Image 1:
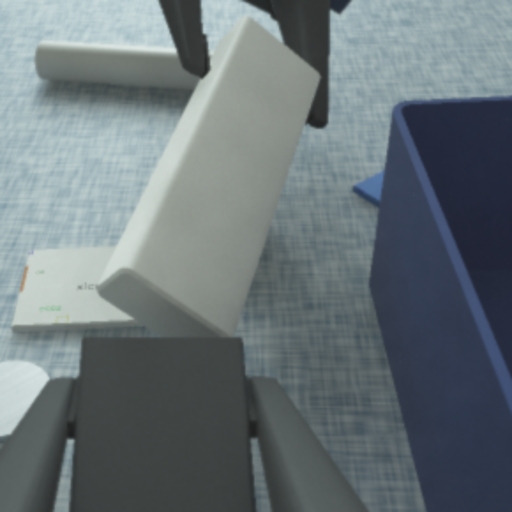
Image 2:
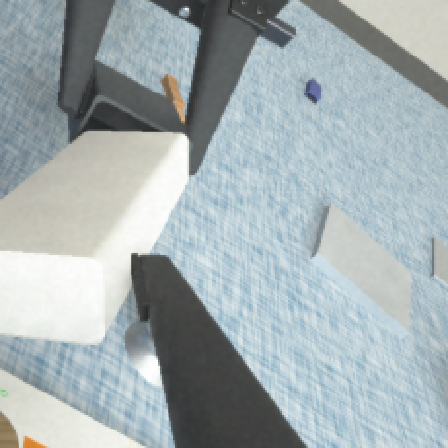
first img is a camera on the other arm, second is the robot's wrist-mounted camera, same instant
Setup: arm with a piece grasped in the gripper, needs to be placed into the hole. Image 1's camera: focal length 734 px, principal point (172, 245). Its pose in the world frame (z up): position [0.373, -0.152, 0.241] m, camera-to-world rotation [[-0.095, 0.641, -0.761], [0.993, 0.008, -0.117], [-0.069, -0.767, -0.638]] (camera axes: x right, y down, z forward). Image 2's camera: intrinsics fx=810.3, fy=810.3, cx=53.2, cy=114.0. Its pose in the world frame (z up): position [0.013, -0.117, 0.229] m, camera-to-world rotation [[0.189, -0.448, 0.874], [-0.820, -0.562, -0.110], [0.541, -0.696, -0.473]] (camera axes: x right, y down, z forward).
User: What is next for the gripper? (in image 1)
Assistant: Tilt the piece's rear end 19 degrees to the left, pivoting on its tip. Roll it 32 degrees clockwise, as seen from its rear end. Then slide it straight in.
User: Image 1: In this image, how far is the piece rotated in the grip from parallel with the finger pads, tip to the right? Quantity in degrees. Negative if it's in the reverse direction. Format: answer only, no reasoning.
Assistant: -19
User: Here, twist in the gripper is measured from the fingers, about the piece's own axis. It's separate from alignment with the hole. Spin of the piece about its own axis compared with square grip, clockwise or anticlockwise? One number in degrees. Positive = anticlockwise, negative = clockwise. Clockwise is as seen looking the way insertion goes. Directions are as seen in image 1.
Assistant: 2
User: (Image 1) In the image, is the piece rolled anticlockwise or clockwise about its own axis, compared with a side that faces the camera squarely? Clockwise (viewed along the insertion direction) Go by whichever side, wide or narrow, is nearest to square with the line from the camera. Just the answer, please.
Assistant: Anticlockwise
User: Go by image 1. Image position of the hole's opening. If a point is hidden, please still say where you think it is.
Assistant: (162, 358)
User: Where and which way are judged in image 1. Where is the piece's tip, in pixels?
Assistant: (162, 318)
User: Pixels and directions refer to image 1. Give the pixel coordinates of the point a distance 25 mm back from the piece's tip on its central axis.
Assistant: (192, 246)
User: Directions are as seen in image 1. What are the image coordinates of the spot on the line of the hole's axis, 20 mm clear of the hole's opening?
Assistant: (162, 291)
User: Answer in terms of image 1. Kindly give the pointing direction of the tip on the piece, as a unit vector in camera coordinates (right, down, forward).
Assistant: [-0.32, 0.73, -0.61]
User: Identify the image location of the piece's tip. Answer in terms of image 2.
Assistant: (134, 157)
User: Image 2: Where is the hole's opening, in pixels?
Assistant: (131, 144)
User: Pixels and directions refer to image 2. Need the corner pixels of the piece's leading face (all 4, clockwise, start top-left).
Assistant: (85, 132), (185, 135), (185, 183), (86, 178)
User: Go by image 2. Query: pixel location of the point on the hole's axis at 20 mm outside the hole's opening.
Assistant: (137, 167)
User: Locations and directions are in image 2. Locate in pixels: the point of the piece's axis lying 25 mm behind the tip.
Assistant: (117, 177)
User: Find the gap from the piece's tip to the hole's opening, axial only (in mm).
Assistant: 11.7
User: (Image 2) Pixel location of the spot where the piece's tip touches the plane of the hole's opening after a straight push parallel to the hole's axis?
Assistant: (131, 144)
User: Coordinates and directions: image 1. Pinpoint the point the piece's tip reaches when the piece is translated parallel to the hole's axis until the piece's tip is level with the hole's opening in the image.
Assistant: (162, 358)
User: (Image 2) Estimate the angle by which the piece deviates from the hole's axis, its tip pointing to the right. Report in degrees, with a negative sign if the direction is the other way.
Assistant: 15
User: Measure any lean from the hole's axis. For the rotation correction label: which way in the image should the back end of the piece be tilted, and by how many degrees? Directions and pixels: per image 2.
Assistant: Right, 15°
